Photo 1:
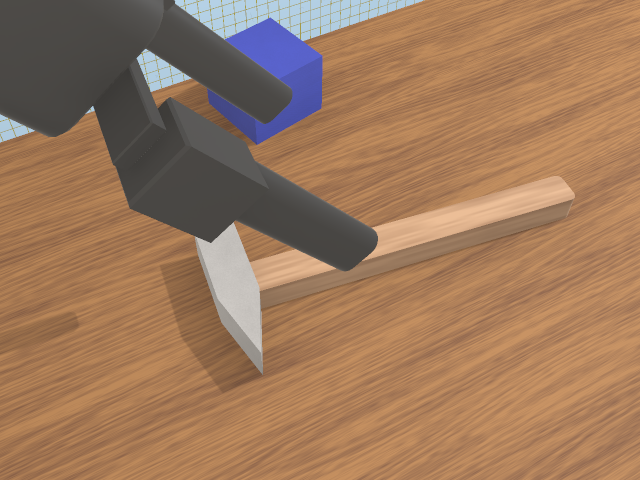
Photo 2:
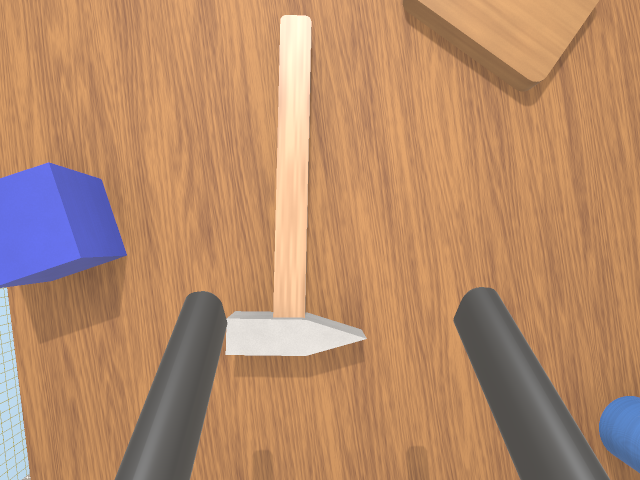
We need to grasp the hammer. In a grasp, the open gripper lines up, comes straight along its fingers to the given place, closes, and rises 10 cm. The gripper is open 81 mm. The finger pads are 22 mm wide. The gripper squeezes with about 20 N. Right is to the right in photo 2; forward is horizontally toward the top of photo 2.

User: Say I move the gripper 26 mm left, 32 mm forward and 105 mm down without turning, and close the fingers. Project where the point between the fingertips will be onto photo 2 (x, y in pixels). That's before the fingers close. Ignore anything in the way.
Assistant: [289, 230]

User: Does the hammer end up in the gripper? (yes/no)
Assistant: yes

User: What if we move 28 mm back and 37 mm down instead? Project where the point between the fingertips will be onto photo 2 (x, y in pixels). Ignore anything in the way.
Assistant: [334, 352]

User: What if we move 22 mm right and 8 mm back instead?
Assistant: [404, 328]

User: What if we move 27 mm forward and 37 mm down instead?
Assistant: [334, 234]

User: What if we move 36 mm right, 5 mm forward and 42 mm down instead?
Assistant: [407, 280]

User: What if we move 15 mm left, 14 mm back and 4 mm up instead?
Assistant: [299, 350]

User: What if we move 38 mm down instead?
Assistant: [334, 291]

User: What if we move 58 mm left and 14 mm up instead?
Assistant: [153, 316]

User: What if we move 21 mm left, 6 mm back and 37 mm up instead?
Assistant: [265, 362]
